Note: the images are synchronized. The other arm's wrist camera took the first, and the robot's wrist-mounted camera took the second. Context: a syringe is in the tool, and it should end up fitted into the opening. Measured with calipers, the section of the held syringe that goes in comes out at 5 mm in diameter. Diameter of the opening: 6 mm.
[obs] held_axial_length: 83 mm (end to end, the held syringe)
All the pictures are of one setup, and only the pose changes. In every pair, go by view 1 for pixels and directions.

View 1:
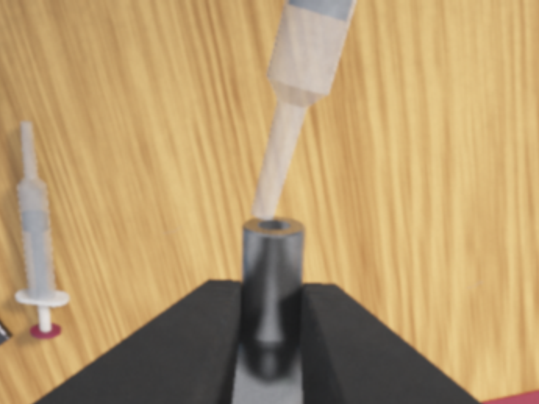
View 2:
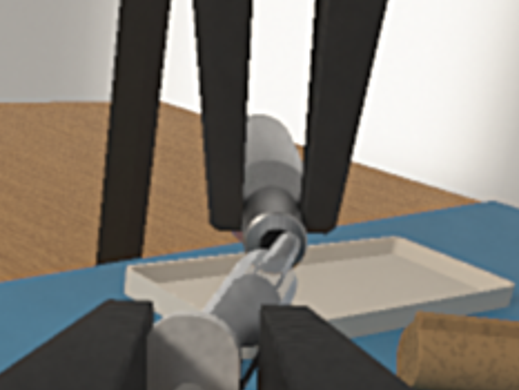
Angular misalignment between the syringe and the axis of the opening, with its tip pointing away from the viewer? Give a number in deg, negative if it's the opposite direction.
-1
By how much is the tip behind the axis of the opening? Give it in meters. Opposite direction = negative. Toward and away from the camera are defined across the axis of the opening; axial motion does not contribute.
-0.0006
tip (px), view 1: [261, 215]

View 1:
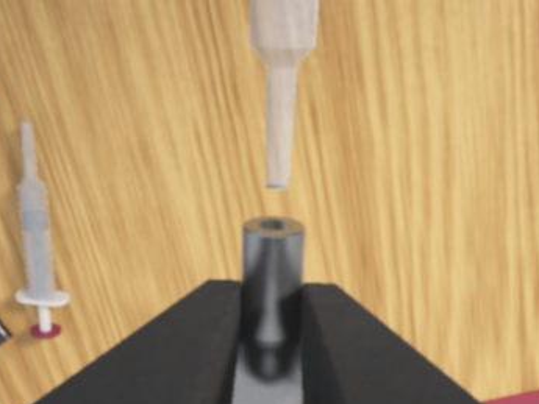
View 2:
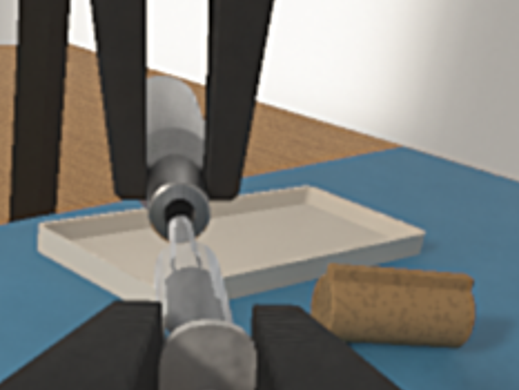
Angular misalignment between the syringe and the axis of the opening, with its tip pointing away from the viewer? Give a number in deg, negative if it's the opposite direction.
0
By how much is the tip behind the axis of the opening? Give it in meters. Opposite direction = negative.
0.0004
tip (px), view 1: [276, 187]

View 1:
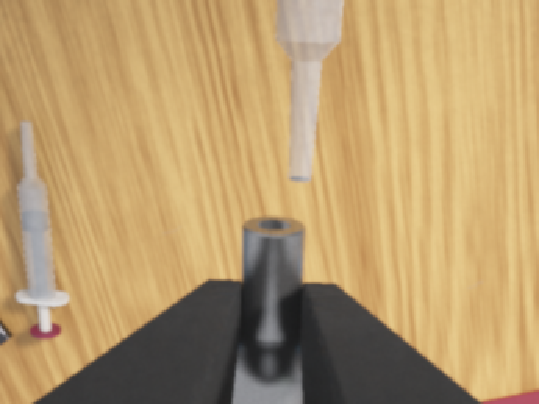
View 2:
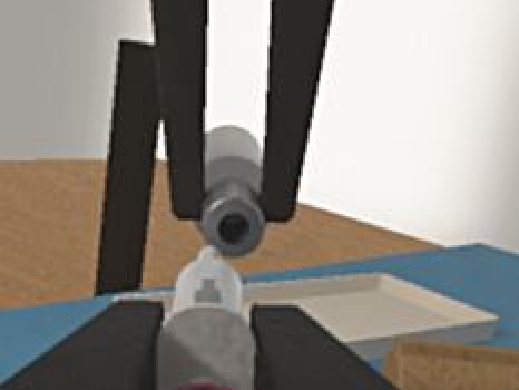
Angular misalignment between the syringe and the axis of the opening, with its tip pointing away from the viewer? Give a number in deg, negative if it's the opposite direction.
0
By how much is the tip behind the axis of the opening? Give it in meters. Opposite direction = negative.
0.0037
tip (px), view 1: [299, 178]

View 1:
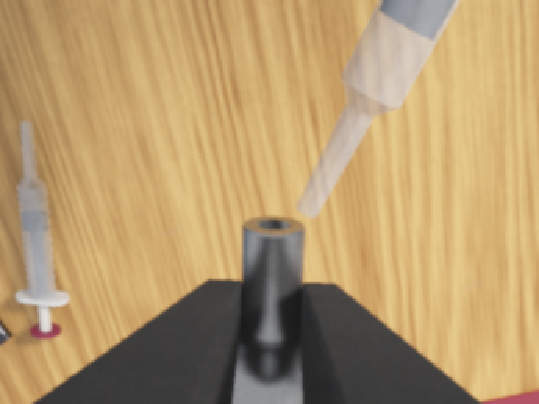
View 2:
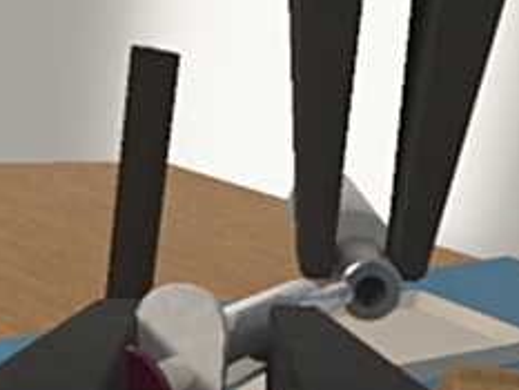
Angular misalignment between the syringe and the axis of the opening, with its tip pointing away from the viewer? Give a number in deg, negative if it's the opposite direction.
5
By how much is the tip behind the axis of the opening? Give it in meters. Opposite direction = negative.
-0.0001
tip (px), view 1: [305, 211]

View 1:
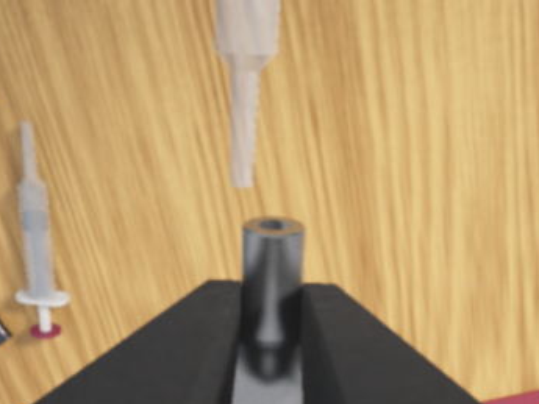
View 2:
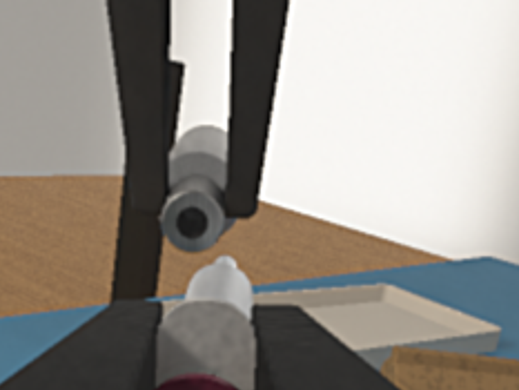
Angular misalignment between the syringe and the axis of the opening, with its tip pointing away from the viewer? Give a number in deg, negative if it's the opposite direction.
1
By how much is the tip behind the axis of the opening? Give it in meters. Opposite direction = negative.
0.0067
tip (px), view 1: [241, 184]

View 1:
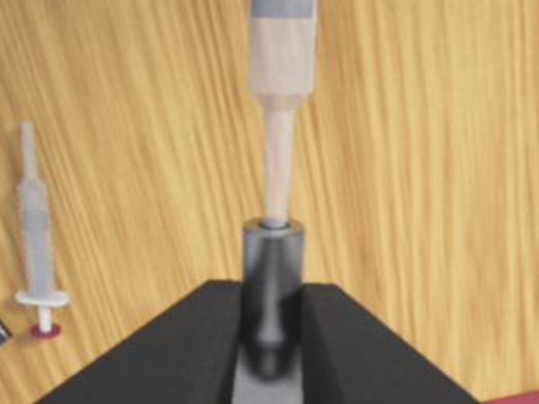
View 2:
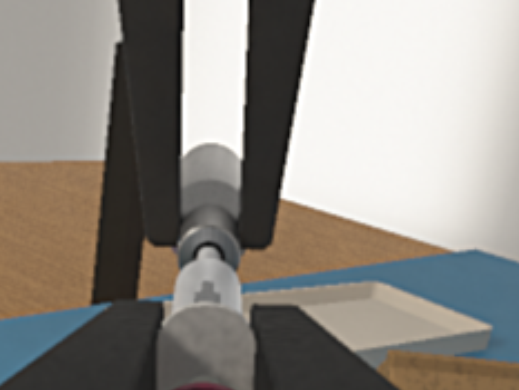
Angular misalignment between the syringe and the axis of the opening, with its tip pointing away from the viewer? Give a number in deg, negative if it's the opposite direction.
0
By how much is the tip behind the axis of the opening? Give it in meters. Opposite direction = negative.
0.0000
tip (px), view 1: [274, 224]
